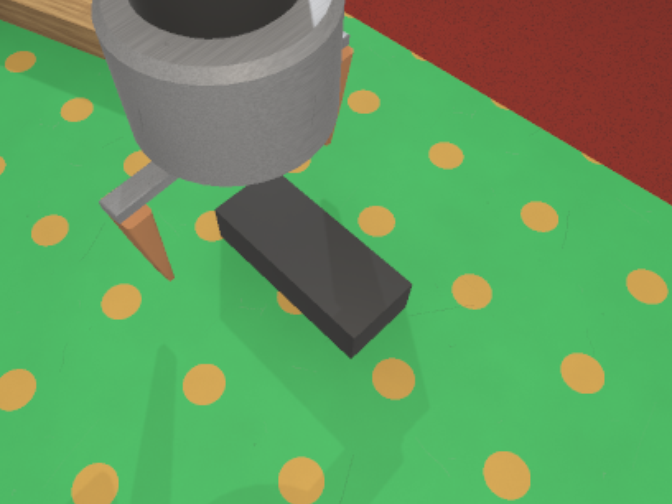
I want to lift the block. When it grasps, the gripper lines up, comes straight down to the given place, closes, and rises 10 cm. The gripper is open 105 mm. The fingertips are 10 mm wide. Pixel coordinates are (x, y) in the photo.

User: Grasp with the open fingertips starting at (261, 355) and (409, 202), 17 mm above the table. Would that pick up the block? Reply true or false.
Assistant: true
